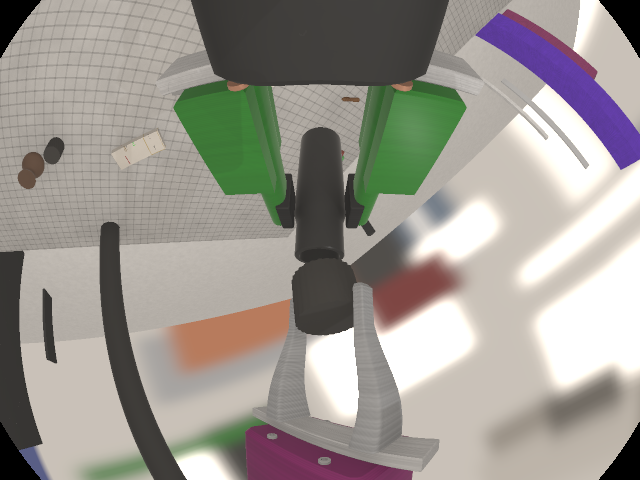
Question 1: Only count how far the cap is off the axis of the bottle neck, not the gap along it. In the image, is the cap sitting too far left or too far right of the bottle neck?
Right
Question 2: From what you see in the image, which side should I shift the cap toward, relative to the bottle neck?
The left
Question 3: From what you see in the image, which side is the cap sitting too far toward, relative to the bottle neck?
The right
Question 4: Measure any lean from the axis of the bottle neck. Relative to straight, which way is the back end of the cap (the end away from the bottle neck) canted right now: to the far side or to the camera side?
Camera side
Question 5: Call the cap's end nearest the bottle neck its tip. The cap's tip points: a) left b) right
a
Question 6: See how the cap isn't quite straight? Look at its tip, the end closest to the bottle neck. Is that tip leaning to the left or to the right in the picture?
Left
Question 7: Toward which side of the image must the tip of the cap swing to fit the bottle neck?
Right
